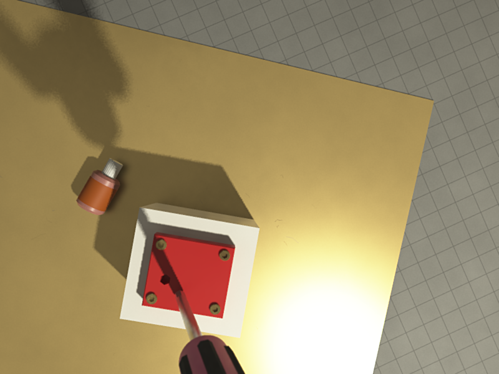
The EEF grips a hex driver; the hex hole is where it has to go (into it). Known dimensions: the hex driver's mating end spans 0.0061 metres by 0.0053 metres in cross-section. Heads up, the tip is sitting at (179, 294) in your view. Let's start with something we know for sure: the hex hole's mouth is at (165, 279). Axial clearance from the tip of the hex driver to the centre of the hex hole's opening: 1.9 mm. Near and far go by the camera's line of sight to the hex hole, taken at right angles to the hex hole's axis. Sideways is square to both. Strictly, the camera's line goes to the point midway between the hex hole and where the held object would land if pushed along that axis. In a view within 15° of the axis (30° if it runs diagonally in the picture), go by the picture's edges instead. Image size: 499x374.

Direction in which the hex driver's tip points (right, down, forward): [-0.27, -0.07, 0.96]
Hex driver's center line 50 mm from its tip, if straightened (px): (167, 321)
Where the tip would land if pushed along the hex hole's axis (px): (180, 293)

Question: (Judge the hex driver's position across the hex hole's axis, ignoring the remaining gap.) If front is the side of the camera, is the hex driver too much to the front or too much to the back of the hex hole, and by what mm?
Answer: Too much to the back, 3.3 mm.

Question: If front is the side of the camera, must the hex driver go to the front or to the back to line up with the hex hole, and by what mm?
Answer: To the front, 3.3 mm.

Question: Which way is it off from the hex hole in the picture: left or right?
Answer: Right

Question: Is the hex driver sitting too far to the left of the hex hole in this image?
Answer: No
